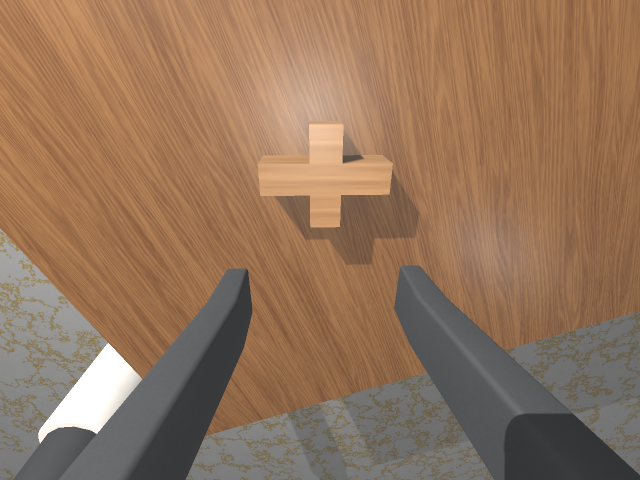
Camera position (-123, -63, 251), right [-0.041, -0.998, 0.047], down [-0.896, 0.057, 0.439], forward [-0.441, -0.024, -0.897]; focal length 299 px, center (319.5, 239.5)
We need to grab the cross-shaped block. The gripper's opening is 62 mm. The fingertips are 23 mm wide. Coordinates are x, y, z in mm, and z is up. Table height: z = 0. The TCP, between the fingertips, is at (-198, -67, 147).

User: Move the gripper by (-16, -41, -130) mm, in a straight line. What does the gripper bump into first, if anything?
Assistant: The cross-shaped block
